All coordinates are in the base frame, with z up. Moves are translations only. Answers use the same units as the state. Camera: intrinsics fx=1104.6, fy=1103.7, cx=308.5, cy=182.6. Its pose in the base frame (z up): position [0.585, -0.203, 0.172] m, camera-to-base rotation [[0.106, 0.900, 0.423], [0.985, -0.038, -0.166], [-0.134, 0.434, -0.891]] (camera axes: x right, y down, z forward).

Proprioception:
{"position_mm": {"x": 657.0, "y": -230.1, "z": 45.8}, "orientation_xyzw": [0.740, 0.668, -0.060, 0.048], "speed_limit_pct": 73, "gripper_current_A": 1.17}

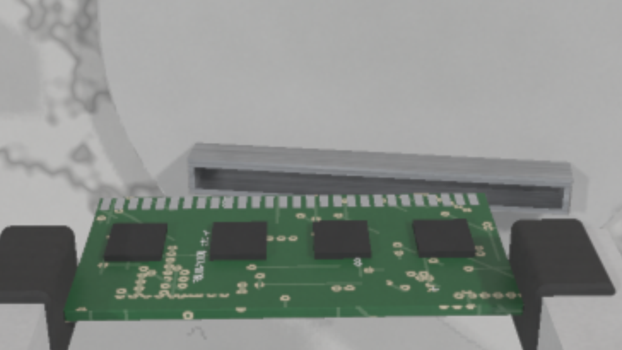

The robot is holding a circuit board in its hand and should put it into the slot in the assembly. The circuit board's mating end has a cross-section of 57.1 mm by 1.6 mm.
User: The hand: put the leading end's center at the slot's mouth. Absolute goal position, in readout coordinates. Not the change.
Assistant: {"x": 662.3, "y": -219.3, "z": 31.8}
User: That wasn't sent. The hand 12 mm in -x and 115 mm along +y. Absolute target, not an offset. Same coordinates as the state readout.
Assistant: {"x": 645.0, "y": -115.1, "z": 45.8}
